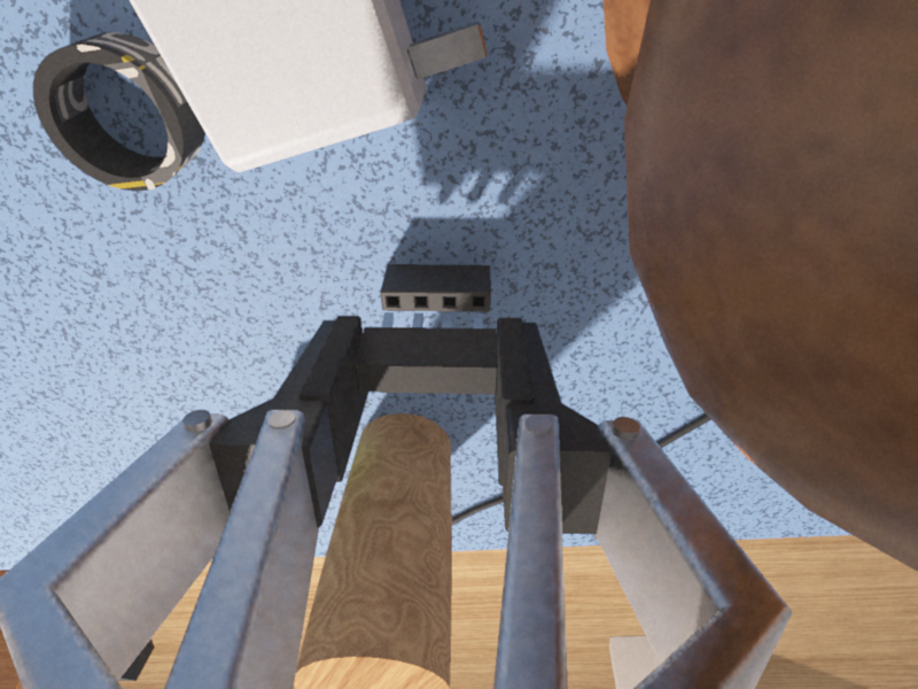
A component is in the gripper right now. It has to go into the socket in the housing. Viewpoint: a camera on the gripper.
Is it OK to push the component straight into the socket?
Yes. It's lined up and straight, so slide it straight in.
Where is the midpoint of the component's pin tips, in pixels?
(433, 316)
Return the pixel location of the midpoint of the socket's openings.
(435, 302)
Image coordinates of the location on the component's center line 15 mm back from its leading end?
(429, 352)
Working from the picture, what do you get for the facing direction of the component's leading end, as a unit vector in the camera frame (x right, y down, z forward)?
[0.03, -0.63, 0.77]
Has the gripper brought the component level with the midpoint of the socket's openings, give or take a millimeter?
No
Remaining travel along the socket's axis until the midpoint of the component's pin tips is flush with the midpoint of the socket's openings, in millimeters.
7.2 mm
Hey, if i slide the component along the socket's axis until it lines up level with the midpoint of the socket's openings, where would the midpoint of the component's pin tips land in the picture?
(435, 301)
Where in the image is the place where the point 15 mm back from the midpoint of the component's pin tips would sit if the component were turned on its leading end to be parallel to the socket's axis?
(429, 352)
